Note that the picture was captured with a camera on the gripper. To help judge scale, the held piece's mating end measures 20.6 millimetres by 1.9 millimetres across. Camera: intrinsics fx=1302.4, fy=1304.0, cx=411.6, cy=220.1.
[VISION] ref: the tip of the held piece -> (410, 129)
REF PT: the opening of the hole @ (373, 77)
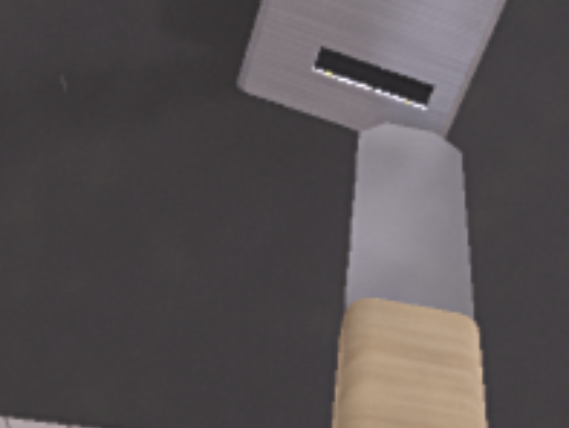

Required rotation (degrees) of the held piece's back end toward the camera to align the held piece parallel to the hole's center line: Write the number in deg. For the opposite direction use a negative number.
-11
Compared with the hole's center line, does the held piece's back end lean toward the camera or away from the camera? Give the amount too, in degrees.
Toward, 11°
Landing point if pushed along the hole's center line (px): (410, 126)
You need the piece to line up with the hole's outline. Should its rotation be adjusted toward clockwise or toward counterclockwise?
It should be adjusted toward clockwise.
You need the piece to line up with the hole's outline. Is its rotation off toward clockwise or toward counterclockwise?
It's off toward counterclockwise.
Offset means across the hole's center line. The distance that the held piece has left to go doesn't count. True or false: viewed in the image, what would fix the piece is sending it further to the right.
False
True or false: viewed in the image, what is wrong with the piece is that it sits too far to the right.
True
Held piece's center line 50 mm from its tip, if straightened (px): (379, 291)
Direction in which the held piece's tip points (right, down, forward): [0.00, -0.47, 0.88]
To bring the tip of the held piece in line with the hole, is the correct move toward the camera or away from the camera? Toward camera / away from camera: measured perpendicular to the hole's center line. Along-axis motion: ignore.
Toward
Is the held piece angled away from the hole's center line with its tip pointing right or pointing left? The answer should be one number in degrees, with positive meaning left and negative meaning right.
4
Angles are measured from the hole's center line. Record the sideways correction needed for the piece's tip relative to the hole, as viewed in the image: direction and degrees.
Right, 4°
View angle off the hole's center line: 33°
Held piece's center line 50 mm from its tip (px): (409, 250)
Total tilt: 12°
